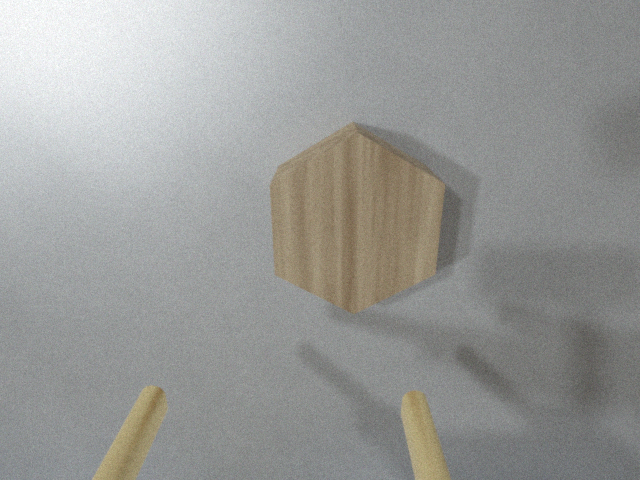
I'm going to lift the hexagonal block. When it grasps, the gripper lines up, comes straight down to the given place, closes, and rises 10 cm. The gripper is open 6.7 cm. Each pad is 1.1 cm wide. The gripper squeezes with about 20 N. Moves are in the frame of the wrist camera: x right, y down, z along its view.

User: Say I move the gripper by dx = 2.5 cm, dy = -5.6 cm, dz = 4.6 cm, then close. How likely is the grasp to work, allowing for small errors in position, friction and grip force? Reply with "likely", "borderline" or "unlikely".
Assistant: likely
